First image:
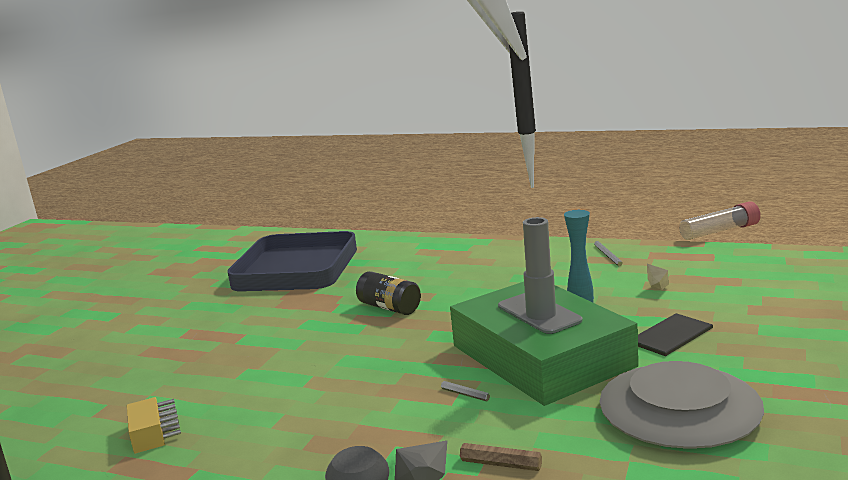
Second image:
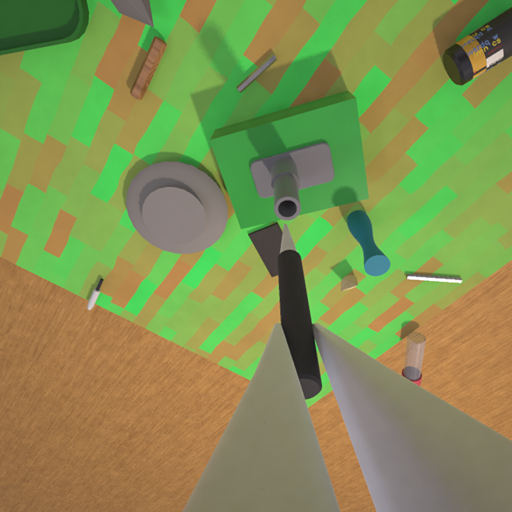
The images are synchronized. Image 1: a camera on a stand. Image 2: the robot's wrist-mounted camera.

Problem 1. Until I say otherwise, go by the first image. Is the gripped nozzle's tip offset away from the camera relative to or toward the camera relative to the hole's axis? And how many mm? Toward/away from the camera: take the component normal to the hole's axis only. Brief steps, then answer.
The first image: tip at (532, 187), hole at (535, 221)
The second image: tip at (285, 225), hole at (287, 208)
Let g be the gap along the axis, d the offset away from the first image's camera, and s the offset to the right in the first image
s ≈ -0.6 mm
In the first image it looks 23.6 mm out along the axis: 0.95 g + 0.32 d = 23.6
In the second image it looks -2.0 mm across the axis (right is positive): 0.89 d - 0.45 s = -2.0
Solving: g = 25.7 mm, d = -2.6 mm
Answer: 2.6 mm toward
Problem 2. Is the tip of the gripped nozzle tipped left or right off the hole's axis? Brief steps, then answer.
Tip at (532, 187)
50 mm back along its center line: (525, 116)
If it were straight, that would be at (527, 116)
The difference has a component of 2.5 px left
At about 1.49 px/mm, that's 2.5 / 1.49 = 1.7 mm
Its tail end leans asin(1.7 / 50) = 2° that way, so its tip points right
Answer: Right
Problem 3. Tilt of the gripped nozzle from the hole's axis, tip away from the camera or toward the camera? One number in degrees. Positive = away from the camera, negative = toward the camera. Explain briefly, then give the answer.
If it were straight, the gripped nozzle would be seen about 74° from end-on
It's seen about 74° from end-on
Its tail end leans 74 - 74 = 0°
Answer: 0
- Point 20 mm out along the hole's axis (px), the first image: (533, 194)
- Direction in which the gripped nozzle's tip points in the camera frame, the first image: [0.14, 0.93, 0.33]
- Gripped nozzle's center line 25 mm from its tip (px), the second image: (287, 245)
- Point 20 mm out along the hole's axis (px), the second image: (288, 222)
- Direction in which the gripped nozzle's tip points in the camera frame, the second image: [0.02, -0.52, 0.85]
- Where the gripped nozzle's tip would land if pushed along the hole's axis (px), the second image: (284, 206)
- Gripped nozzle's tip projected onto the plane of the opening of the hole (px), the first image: (534, 222)
